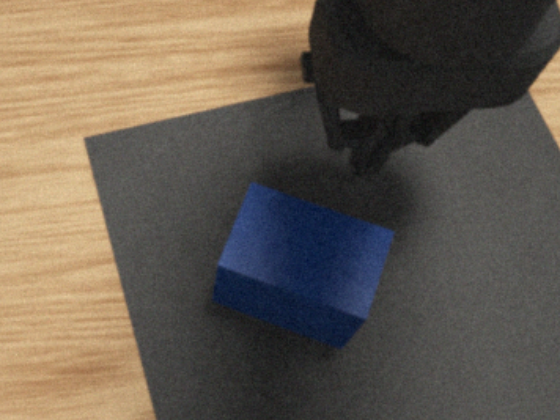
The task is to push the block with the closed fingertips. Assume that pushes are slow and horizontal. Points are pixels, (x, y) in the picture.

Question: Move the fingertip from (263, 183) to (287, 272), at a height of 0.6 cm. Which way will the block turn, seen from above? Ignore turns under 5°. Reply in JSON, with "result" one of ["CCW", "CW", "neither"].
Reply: {"result": "CCW"}
